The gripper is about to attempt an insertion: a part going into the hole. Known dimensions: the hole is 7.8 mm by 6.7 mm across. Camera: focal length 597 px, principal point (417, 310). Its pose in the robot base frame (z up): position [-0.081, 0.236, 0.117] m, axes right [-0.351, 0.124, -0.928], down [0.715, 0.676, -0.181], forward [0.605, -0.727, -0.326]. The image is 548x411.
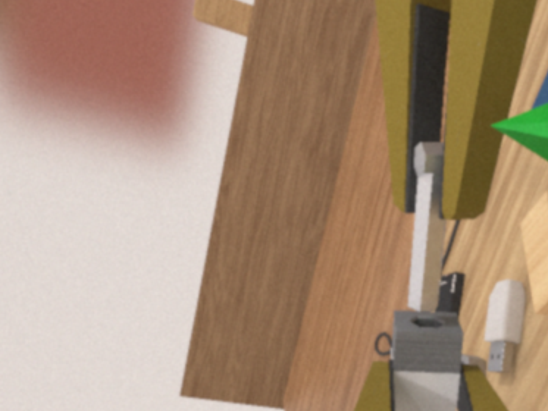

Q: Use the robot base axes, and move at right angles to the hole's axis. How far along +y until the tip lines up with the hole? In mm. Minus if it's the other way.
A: -0.3
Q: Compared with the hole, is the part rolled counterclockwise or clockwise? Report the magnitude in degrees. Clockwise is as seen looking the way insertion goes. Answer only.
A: 15 degrees counterclockwise
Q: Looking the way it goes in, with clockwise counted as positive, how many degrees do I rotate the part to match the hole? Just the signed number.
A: +15
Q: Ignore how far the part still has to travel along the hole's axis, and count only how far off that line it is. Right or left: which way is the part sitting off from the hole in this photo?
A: left
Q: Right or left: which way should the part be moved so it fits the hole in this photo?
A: right
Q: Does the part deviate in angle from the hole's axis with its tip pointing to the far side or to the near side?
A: Far side
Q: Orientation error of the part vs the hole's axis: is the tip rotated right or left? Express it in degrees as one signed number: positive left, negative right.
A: 1
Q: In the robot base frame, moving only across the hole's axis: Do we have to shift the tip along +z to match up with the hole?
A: No
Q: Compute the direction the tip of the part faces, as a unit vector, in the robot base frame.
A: [0.94, 0.26, -0.23]
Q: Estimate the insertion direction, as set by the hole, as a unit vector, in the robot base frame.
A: [0.90, 0.39, -0.21]
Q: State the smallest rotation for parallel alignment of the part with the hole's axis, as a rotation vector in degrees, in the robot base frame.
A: [2, -1, 7]
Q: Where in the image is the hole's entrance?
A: (427, 321)
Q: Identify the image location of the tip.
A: (422, 306)
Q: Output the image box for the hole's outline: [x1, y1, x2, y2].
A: [412, 316, 443, 326]
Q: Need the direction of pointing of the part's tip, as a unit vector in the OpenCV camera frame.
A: [-0.08, 0.89, 0.45]
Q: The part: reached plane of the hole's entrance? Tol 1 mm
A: No
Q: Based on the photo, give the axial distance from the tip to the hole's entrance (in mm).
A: 3.9
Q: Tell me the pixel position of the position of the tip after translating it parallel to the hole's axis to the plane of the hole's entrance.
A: (421, 321)
